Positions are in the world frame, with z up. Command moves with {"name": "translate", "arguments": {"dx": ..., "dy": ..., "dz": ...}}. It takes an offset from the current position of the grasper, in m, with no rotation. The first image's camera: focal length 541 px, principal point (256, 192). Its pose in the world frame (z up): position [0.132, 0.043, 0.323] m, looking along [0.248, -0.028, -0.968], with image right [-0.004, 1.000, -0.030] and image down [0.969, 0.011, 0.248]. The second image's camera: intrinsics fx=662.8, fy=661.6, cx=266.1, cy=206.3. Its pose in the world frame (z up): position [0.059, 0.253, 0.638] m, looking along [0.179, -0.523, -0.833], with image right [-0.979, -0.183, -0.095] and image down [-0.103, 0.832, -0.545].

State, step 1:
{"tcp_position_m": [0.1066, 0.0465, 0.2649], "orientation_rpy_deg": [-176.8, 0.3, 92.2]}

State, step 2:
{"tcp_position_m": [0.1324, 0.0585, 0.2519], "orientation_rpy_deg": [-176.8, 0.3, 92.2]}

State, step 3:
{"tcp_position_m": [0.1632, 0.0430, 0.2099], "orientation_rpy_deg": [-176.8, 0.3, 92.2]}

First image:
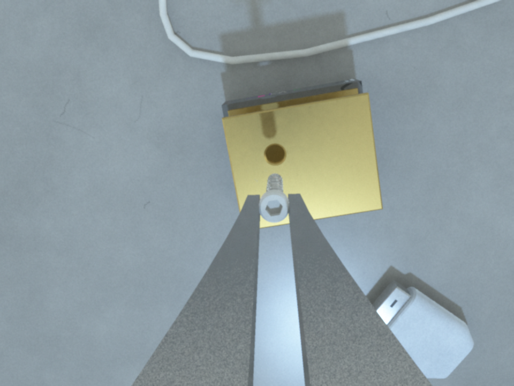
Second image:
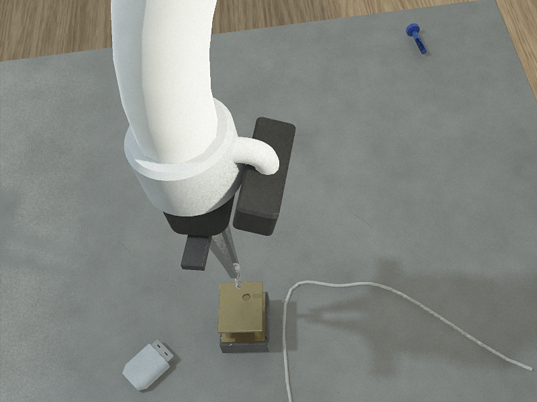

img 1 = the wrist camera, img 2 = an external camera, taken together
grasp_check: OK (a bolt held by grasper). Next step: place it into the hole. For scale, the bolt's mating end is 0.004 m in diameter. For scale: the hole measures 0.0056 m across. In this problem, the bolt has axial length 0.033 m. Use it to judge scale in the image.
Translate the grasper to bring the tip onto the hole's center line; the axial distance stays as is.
{"name": "translate", "arguments": {"dx": -0.0038, "dy": 0.0000, "dz": 0.0000}}
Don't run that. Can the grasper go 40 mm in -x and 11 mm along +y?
{"name": "translate", "arguments": {"dx": -0.0400, "dy": 0.0110, "dz": 0.0000}}
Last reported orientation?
[-176.8, 0.3, 92.2]
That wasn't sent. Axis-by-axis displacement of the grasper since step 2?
[0.0308, -0.0155, -0.0420]
